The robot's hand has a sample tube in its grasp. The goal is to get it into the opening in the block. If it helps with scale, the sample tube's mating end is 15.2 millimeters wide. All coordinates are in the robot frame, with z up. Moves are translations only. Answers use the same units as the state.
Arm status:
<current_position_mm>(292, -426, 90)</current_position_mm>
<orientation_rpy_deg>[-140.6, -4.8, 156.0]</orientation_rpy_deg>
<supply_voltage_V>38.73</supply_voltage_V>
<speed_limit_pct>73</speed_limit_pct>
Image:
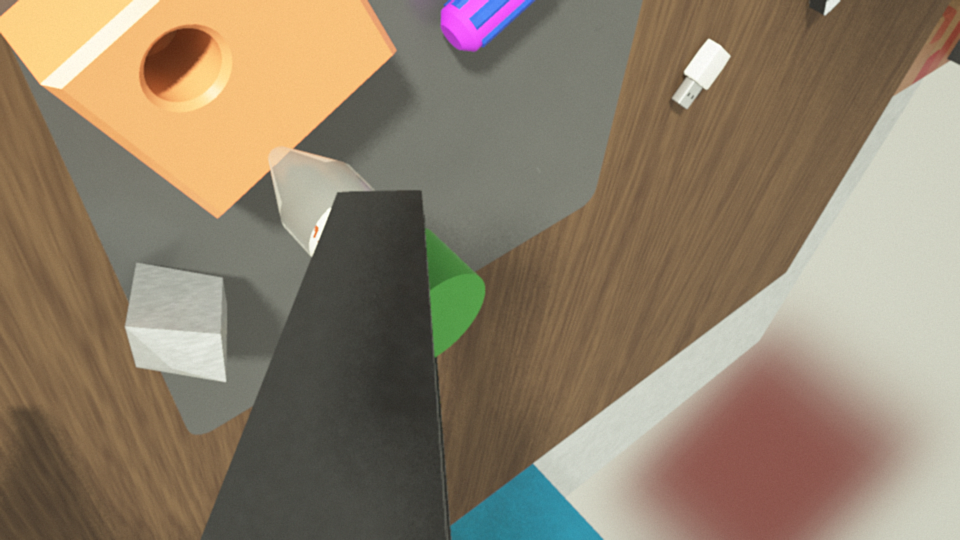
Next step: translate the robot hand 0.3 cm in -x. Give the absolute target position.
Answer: (289, -426, 90)
